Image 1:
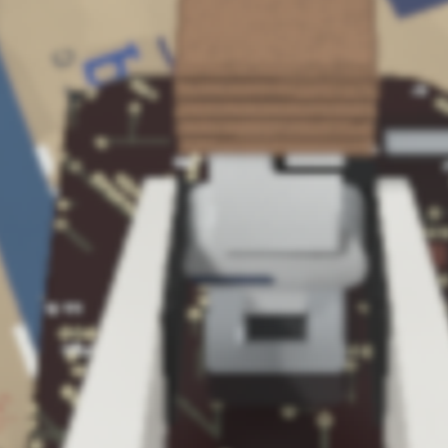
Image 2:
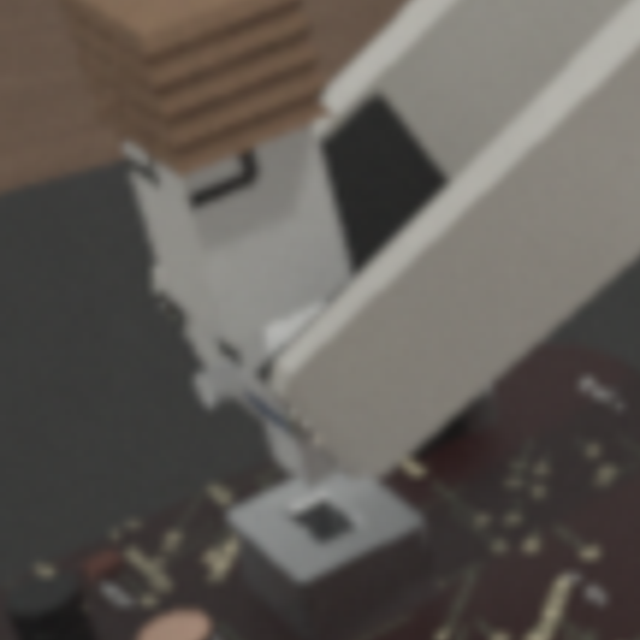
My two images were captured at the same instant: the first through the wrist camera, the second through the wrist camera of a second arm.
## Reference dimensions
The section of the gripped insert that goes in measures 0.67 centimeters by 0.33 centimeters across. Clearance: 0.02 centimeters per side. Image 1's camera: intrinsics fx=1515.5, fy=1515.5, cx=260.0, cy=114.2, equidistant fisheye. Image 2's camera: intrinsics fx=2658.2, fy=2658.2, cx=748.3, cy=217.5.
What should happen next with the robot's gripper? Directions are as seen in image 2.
It's lined up and straight, so slide it straight in.

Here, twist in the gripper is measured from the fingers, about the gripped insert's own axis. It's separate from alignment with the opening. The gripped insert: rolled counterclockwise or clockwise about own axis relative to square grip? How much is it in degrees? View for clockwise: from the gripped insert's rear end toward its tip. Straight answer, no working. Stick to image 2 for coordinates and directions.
0 degrees
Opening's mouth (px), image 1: (275, 325)
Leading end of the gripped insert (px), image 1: (275, 300)
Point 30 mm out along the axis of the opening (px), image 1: (275, 159)
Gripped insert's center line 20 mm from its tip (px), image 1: (275, 190)
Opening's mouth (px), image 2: (323, 517)
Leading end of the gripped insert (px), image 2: (309, 468)
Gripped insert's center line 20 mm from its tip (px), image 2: (253, 267)
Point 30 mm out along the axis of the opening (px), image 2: (239, 216)
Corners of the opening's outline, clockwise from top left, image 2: (287, 511), (324, 493), (360, 523), (322, 542)
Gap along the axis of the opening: 0.0052 m
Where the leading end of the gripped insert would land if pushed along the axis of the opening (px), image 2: (323, 517)
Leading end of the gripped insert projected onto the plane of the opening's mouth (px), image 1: (275, 325)

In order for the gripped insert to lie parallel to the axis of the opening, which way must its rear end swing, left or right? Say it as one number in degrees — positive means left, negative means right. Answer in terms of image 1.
0

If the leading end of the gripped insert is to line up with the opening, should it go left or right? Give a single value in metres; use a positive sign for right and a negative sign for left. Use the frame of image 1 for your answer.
0.0000
